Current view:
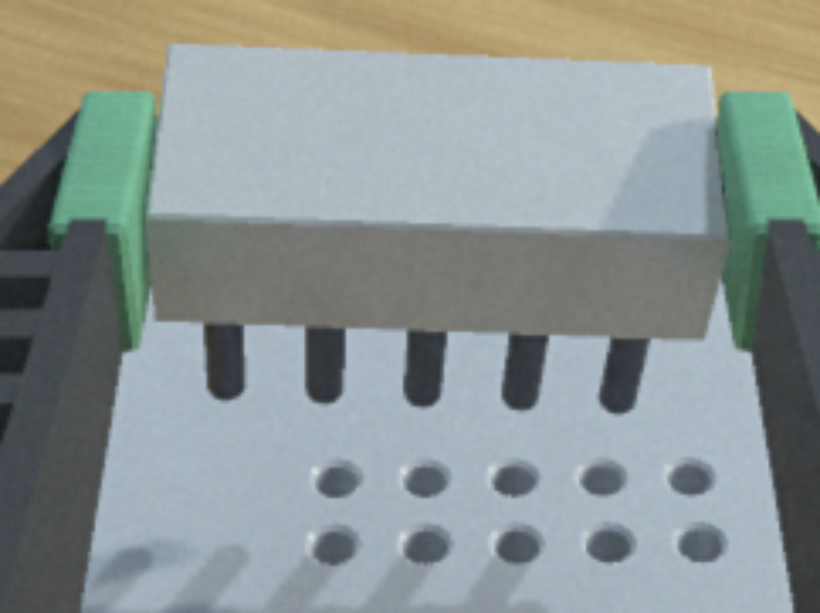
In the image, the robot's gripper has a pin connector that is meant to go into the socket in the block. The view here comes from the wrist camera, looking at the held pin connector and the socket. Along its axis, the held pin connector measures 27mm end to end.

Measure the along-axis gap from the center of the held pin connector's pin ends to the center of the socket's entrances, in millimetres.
18.8
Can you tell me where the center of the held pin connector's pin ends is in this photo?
(423, 351)
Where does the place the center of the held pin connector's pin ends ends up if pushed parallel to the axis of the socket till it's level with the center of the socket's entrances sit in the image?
(423, 511)
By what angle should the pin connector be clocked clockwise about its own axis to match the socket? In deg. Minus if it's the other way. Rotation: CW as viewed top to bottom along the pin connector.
0
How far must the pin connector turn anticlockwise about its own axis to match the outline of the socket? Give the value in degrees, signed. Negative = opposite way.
0
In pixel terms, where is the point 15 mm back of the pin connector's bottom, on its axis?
(432, 239)
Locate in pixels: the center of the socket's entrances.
(514, 509)
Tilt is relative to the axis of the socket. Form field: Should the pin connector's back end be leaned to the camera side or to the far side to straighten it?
The back end should be leaned 13° to the far side.
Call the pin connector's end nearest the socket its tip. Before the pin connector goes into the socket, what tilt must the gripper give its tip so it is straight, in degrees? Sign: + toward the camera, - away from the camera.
+13°
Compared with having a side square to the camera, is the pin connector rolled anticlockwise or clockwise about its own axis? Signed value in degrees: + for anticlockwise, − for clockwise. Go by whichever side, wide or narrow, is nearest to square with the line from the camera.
3
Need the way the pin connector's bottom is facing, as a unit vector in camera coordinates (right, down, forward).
[-0.05, 0.65, 0.76]
